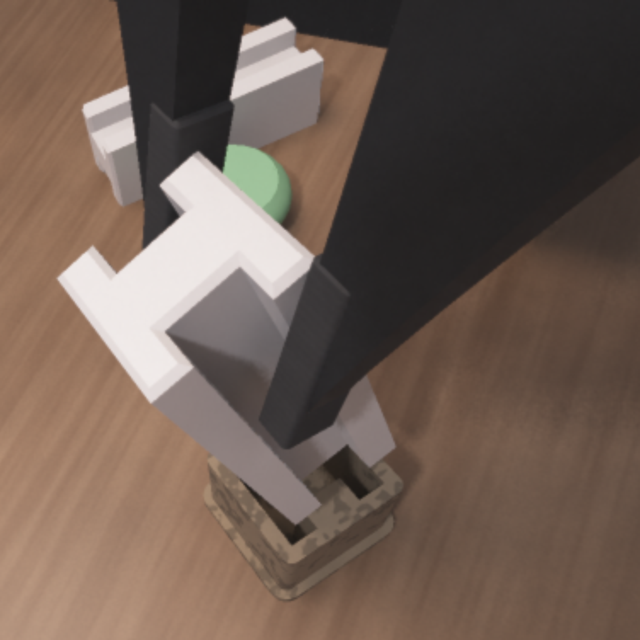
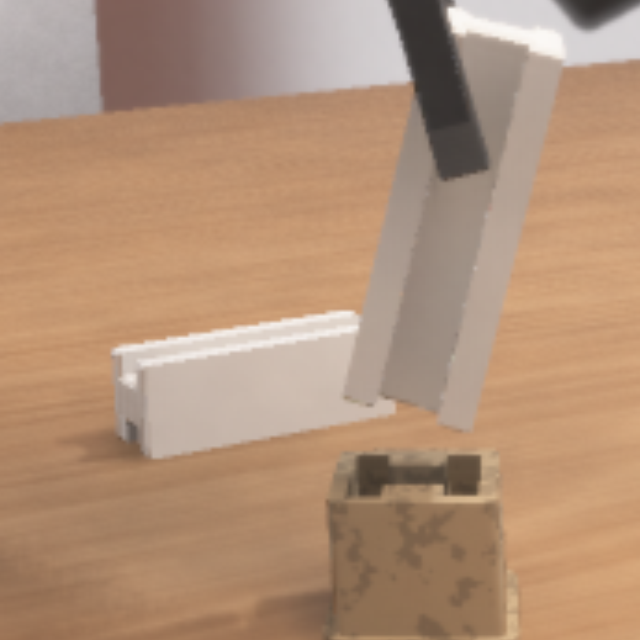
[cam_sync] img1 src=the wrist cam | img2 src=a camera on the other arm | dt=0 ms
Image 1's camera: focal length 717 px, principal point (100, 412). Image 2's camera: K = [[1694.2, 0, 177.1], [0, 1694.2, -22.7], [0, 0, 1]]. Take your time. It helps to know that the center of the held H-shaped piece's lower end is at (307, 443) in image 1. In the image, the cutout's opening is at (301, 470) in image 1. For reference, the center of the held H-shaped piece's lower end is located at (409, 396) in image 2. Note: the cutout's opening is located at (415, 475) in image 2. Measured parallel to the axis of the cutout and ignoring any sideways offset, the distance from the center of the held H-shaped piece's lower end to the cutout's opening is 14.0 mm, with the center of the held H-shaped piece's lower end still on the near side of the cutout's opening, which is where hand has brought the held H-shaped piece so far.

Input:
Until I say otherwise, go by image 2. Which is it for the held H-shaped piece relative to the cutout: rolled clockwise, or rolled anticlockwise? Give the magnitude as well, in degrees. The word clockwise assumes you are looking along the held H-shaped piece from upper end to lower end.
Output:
0°
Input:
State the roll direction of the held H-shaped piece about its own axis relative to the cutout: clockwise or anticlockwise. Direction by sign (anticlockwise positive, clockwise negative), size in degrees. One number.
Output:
0
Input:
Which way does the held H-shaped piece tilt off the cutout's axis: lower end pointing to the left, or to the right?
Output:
Left
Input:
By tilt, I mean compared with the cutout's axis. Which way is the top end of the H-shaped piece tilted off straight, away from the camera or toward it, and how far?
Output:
Toward the camera, 6 degrees
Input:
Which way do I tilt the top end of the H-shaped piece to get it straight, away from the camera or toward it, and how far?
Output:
Away from the camera, 6 degrees
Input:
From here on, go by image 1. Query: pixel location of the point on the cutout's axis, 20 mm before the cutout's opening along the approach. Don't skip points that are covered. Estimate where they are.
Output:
(308, 429)
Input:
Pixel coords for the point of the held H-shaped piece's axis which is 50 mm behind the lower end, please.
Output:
(222, 332)
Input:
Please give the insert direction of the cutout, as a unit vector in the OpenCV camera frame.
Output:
[0.18, 0.44, 0.88]
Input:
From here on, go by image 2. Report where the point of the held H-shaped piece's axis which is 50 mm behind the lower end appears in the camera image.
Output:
(475, 126)
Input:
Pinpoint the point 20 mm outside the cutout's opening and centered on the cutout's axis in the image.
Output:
(407, 362)
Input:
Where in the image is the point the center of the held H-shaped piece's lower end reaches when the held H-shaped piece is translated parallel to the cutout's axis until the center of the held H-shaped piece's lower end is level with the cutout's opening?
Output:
(414, 475)
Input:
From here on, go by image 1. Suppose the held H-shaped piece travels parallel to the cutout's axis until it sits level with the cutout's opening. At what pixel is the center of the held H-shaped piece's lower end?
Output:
(302, 471)
